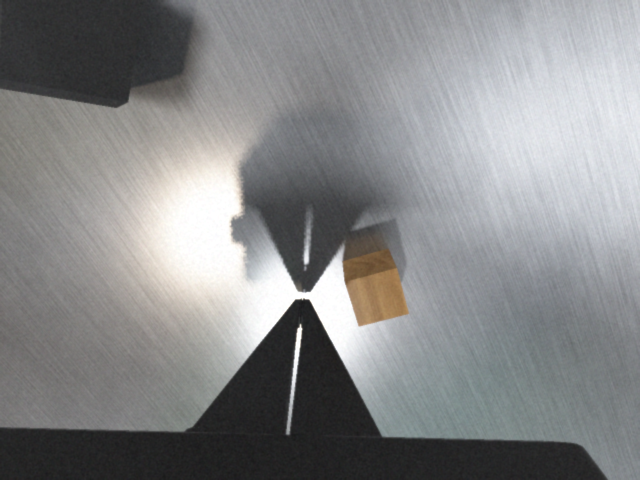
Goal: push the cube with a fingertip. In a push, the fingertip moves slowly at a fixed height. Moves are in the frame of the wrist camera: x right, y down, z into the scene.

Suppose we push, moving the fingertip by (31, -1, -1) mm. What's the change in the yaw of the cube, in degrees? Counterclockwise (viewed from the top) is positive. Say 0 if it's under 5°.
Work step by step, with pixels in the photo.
The push goes from (302, 303) to (371, 300).
In the photo, it goes mostly right.
The center of mass is at (374, 286). Projected to the push's height, it's at (372, 282).
The push's line passes below the center of mass.
Pushing right, below the center of mass, turns it counterclockwise.
Answer: 44
